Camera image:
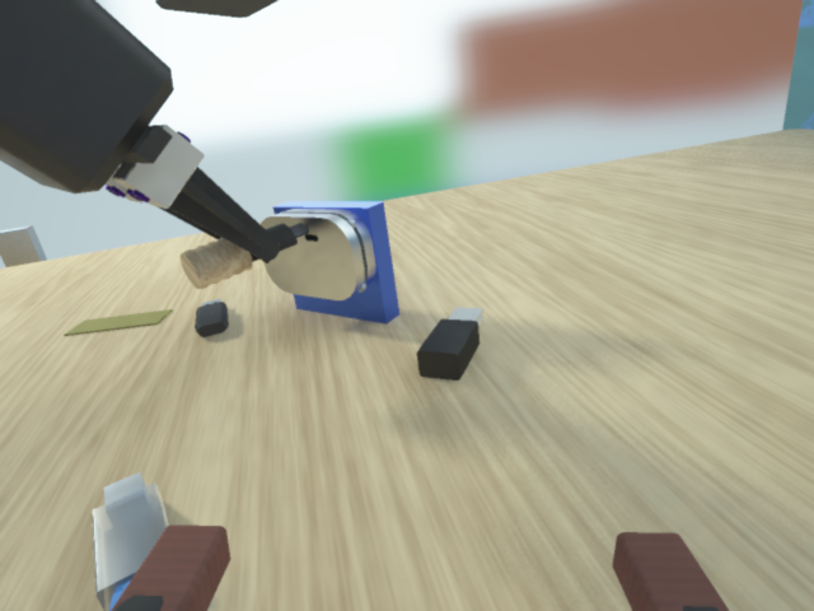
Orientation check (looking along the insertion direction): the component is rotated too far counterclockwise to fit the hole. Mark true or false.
False
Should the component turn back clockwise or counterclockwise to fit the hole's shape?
counterclockwise
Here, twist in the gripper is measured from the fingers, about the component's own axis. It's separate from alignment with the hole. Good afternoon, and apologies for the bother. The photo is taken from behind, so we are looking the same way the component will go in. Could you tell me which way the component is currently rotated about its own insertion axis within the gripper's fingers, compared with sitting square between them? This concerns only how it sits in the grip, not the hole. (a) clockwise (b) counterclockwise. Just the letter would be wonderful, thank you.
a
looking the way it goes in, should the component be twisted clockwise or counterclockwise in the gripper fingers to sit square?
counterclockwise
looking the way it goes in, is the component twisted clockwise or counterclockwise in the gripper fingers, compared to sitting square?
clockwise
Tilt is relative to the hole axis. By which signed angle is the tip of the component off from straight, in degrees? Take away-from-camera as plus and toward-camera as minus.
-14°
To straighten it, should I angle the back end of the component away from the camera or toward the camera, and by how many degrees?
Toward the camera, 14 degrees
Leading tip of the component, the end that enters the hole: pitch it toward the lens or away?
Away
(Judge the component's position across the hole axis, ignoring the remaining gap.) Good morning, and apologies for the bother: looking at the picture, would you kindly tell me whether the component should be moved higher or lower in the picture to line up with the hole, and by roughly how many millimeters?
Lower, by 6 mm
